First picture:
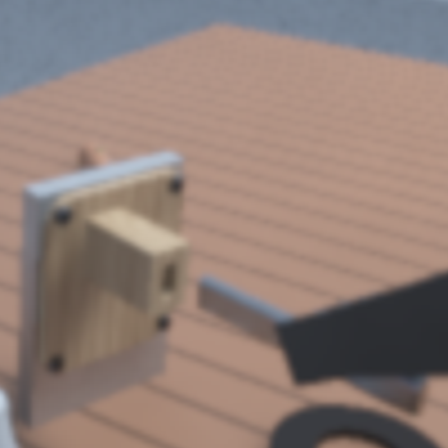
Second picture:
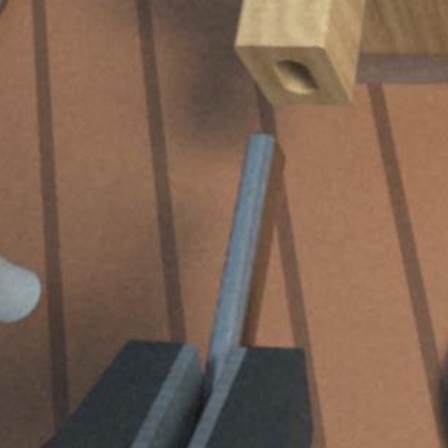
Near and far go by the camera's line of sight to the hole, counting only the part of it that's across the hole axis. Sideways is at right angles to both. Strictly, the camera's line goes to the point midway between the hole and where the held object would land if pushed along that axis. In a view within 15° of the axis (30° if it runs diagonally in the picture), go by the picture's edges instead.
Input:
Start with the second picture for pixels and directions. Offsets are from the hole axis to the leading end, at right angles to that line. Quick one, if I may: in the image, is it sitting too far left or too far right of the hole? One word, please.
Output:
left
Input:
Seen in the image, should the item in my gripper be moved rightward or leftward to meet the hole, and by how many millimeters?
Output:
Rightward, 2.7 mm
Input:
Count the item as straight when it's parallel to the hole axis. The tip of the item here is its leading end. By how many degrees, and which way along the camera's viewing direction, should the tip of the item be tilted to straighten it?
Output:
2° toward the camera
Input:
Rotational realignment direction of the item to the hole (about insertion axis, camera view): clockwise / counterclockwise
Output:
counterclockwise
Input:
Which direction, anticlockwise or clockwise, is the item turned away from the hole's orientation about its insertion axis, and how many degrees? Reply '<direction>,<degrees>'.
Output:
clockwise,4
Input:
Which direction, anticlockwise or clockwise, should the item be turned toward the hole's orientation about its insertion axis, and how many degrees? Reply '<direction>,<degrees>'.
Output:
anticlockwise,4
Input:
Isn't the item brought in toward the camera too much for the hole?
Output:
Yes
